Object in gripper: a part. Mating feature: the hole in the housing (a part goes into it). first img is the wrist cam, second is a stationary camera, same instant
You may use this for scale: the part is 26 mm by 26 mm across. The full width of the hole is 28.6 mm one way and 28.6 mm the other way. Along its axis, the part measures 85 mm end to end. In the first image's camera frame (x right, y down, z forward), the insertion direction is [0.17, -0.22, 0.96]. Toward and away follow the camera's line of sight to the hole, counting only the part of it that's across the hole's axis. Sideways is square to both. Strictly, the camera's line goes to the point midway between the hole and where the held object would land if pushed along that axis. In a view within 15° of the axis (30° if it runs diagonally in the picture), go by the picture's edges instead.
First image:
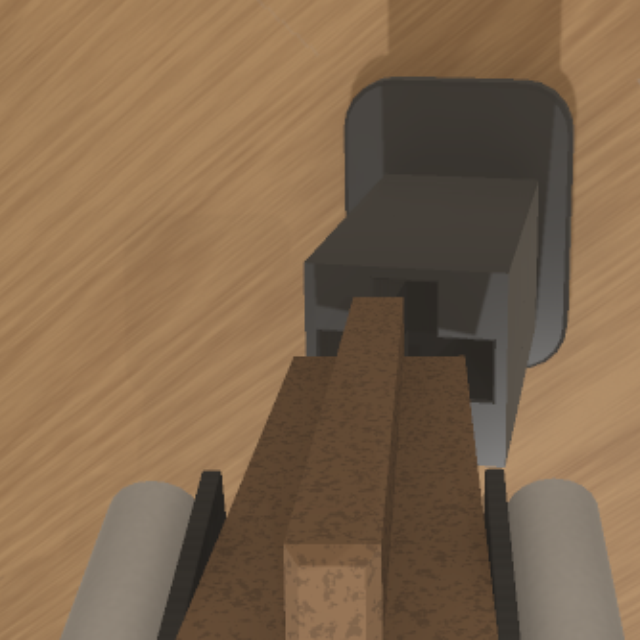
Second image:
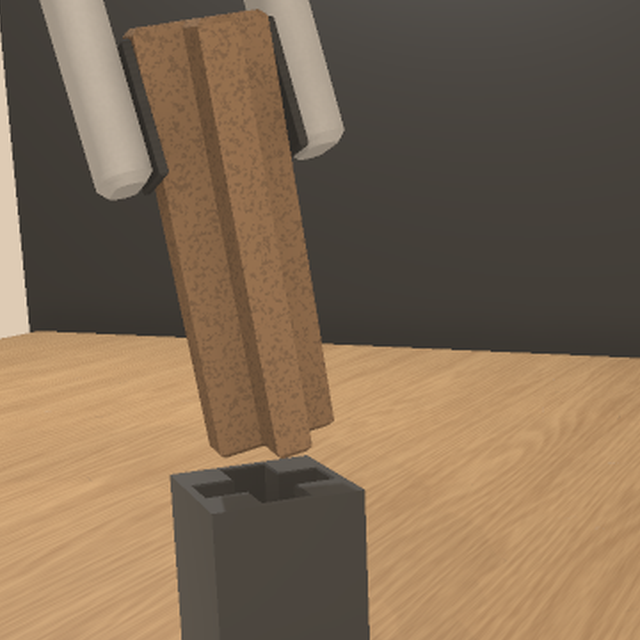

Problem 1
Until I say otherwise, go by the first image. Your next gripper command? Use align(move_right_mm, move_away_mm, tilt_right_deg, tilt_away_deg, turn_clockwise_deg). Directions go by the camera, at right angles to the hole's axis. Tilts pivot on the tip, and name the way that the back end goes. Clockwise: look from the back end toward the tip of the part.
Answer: align(2.7, 0.9, -6, 10, 1)
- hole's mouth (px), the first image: [404, 365]
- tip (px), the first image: [379, 378]
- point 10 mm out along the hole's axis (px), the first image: [392, 391]
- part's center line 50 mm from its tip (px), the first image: [360, 517]
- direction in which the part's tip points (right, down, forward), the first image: [0.00, -0.12, 0.99]
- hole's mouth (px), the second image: [263, 481]
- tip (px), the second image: [273, 437]
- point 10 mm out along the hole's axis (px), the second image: [261, 437]
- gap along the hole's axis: 10.0 mm
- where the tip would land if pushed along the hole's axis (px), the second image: [275, 482]
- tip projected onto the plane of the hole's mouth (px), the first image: [392, 353]
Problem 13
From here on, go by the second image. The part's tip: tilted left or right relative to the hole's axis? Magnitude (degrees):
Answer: right, 7°
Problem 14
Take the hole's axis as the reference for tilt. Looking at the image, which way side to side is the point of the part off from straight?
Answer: Right
